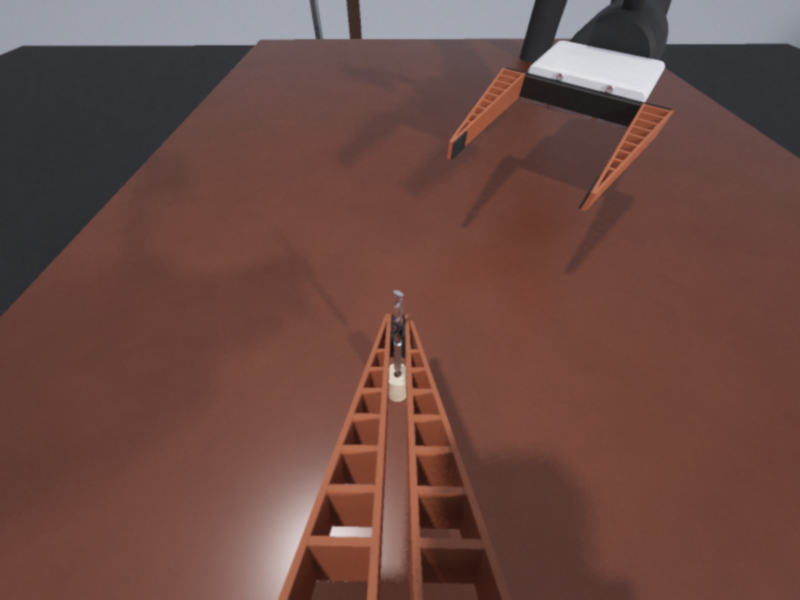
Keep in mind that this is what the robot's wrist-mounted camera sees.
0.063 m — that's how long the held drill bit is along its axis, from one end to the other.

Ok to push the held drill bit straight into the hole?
Yes. It's lined up and straight, so slide it straight in.
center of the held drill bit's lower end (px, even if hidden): (397,367)
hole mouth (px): (397,373)
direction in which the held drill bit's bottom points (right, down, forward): [0.00, 0.60, 0.80]
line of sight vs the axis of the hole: 23.3°
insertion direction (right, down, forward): [0.01, 0.60, 0.80]
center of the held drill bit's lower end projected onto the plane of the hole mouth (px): (397,374)
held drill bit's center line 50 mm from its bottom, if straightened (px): (397,313)
